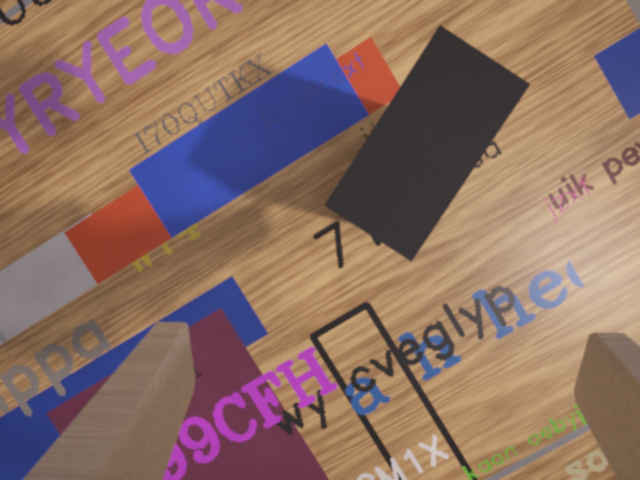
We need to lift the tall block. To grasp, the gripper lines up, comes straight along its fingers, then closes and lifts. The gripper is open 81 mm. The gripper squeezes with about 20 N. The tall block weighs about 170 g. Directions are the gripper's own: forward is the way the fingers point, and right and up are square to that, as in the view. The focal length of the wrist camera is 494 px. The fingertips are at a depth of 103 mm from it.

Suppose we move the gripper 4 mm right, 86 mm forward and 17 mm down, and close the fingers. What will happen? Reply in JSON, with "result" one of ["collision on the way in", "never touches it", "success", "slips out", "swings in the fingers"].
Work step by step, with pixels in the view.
Open fingertips: (269, 246) and (482, 250)
Their height above the table: 64 mm
Way in: clear.
The fingers overlap it by 16 mm from their tips.
They meet a corner or a slope.
That's too steep for friction to hold.
Answer: {"result": "slips out"}

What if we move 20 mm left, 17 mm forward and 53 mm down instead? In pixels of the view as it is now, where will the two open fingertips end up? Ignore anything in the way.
(159, 459) and (440, 468)

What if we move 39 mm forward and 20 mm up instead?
(223, 200) and (533, 205)

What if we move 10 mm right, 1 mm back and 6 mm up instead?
(233, 332) and (638, 342)
